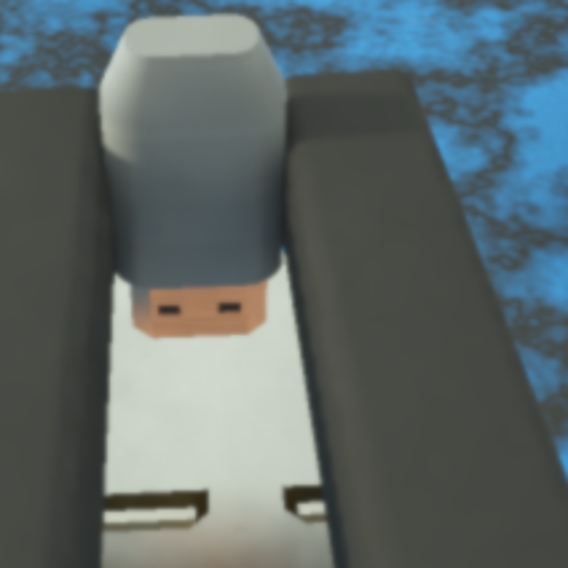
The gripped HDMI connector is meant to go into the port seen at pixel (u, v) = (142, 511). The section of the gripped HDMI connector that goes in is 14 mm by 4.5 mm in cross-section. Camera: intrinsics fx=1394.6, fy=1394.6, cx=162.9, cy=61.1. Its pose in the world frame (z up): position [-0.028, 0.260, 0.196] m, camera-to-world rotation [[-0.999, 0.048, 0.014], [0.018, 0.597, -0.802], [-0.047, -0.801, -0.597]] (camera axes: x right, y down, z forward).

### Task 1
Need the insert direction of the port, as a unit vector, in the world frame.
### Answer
[0.00, 0.00, -1.00]
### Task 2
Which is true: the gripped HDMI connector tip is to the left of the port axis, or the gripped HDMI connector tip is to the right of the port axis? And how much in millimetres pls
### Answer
7 mm right
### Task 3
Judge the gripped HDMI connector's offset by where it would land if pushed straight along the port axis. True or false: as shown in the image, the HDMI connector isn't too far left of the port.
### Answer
True
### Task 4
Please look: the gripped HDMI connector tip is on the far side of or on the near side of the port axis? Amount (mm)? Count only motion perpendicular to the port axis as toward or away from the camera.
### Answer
9 mm to the far side
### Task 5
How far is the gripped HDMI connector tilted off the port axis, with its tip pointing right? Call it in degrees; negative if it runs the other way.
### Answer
-0.7
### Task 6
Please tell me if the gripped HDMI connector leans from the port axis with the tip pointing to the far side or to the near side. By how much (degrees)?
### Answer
1.4° to the near side
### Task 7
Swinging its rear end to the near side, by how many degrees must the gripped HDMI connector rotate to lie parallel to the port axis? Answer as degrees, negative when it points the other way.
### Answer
1.4
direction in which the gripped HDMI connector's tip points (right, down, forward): [0.04, 0.82, 0.58]
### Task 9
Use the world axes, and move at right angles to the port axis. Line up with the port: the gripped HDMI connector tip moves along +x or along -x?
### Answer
+x
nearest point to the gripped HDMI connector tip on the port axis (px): (132, 394)
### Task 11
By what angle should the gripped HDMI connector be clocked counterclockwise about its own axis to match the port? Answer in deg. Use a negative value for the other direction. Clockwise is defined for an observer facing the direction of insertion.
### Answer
0.0
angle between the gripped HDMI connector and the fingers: 79.5°
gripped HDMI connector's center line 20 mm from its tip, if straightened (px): (192, 178)
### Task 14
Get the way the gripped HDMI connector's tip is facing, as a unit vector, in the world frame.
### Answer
[0.01, 0.02, -1.00]
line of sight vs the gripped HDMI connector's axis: 44.1°
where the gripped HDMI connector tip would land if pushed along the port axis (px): (204, 439)
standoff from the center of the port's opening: 19 mm
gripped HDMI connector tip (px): (199, 322)
